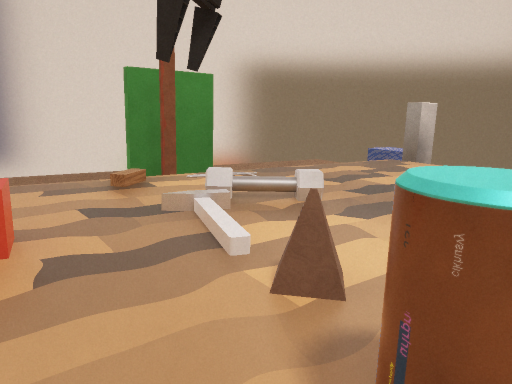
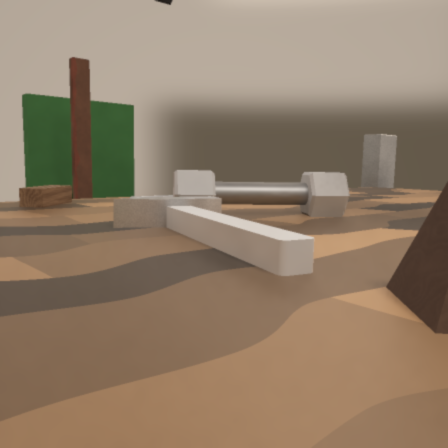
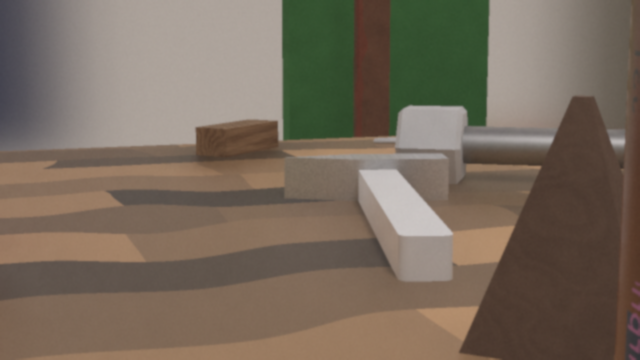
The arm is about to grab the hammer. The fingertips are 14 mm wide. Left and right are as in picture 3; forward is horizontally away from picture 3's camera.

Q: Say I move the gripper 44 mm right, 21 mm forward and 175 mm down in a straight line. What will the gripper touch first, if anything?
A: The hammer
